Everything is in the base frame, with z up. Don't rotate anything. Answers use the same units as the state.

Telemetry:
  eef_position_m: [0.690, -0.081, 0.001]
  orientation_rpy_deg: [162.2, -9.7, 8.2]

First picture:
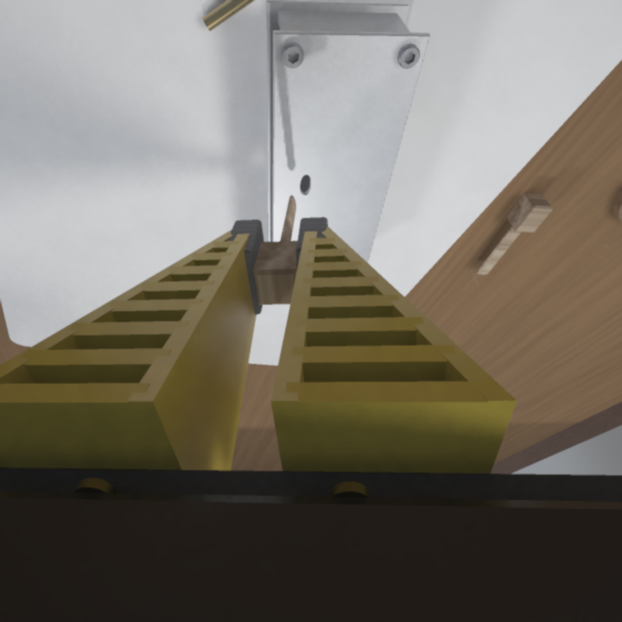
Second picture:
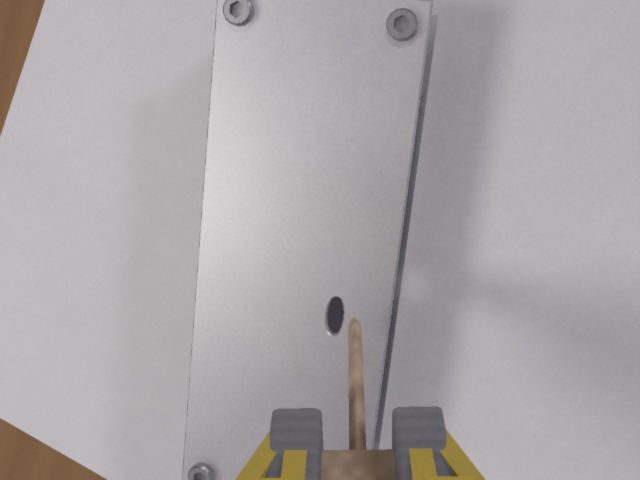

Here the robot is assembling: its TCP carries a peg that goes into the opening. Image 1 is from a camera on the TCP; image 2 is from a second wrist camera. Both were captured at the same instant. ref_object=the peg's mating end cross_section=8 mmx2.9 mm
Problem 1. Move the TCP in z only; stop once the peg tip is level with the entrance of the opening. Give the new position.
[0.690, -0.081, -0.009]
